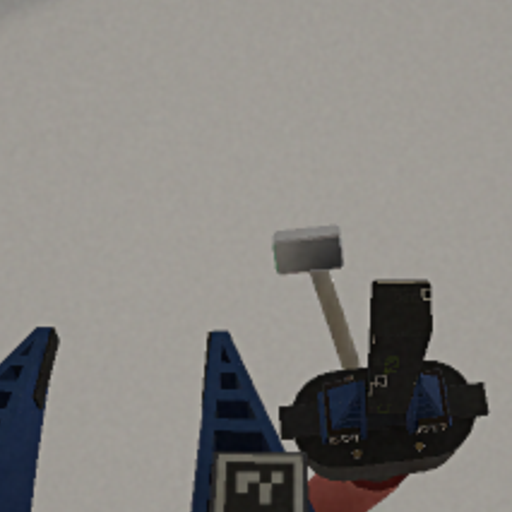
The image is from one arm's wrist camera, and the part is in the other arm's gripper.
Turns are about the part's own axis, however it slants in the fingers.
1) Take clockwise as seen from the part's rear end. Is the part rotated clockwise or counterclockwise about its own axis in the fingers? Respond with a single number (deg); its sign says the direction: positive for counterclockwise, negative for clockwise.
8
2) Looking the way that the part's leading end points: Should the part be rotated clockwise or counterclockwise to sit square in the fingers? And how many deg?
clockwise, 8°
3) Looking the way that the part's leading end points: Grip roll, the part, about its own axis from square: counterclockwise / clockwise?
counterclockwise
